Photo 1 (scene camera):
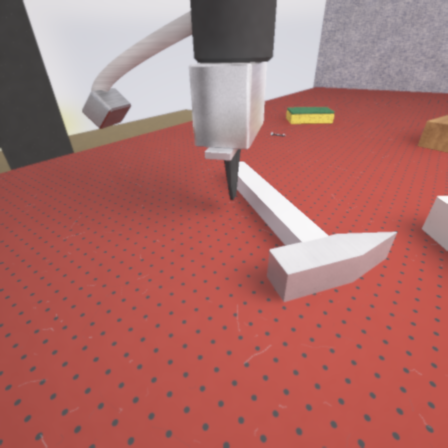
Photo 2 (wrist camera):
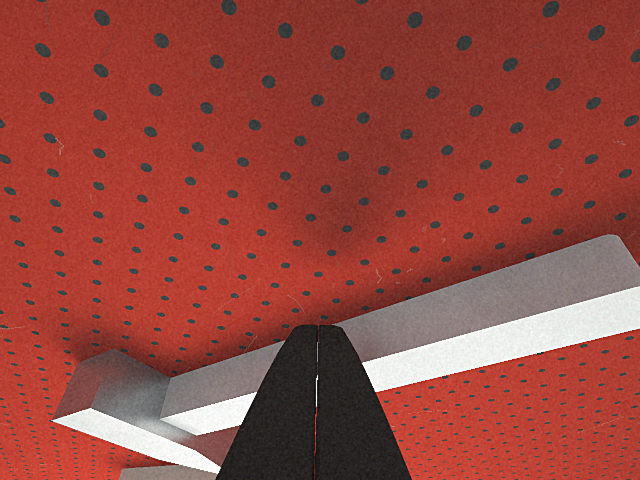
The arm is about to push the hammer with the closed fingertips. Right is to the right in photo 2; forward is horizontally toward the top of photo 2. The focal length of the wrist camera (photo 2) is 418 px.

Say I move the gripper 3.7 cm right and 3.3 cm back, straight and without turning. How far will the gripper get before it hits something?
About 1.9 cm

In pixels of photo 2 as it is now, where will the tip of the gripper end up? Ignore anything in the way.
(417, 376)

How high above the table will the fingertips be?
1.7 cm

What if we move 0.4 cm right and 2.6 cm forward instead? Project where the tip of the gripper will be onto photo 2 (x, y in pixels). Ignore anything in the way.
(334, 276)
